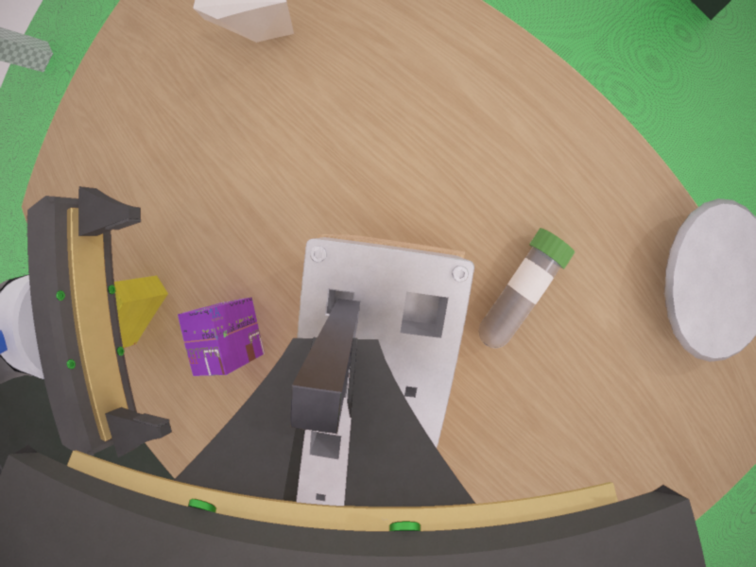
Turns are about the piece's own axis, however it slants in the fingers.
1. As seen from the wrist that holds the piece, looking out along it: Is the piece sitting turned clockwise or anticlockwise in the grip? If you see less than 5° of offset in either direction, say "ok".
clockwise
